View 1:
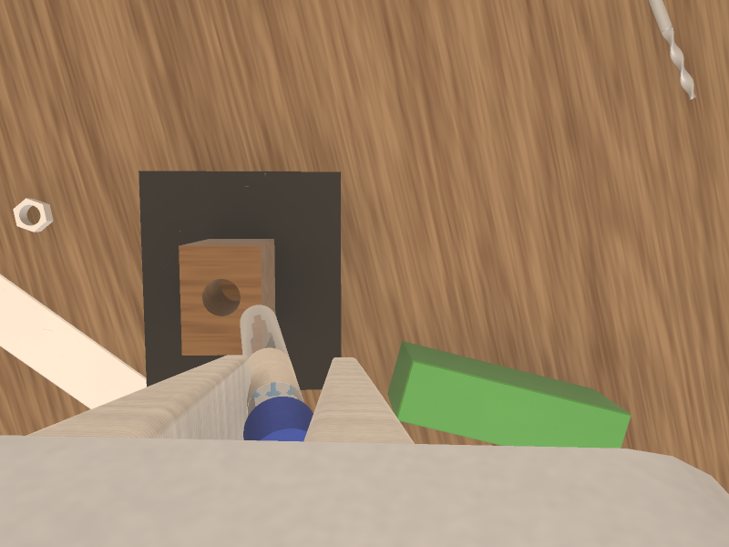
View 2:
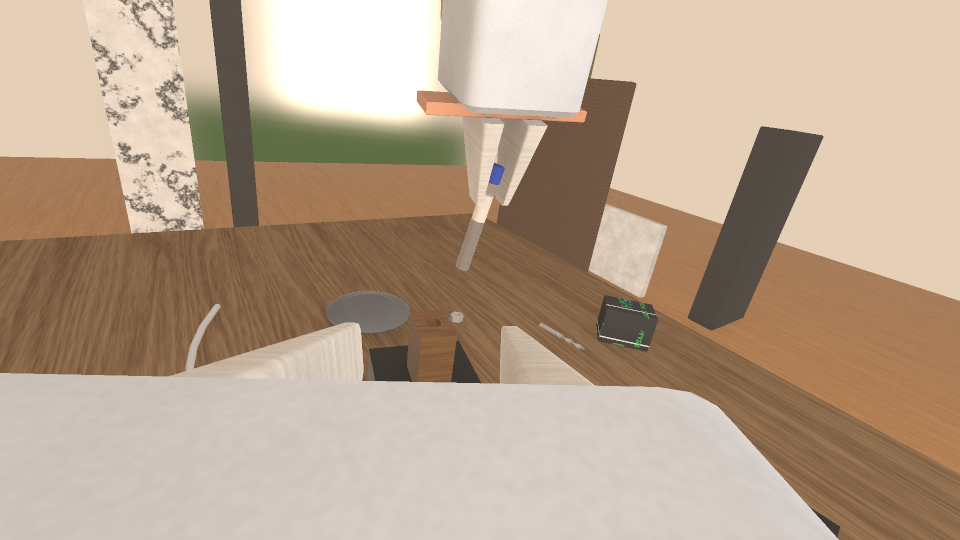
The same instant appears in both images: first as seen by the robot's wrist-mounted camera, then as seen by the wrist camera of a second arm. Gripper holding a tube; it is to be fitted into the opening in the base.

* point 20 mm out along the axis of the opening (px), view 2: [435, 296]
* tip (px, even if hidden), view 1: [258, 321]
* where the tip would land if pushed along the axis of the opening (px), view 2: [455, 320]
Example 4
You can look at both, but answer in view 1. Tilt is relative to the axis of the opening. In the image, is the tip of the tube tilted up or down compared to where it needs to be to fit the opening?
up
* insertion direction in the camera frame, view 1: [-0.05, -0.10, 0.99]
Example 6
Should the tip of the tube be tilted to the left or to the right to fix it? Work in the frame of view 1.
The tip should be tilted to the right.
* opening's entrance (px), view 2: [433, 322]
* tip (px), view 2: [461, 267]
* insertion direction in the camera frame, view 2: [-0.13, 0.91, 0.39]
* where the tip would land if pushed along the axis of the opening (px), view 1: [274, 297]
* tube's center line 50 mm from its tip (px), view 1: [275, 406]
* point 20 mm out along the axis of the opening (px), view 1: [207, 308]
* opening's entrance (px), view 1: [221, 297]
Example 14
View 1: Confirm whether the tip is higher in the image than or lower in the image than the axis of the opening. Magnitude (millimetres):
0.0 mm
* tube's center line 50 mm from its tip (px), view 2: [486, 195]
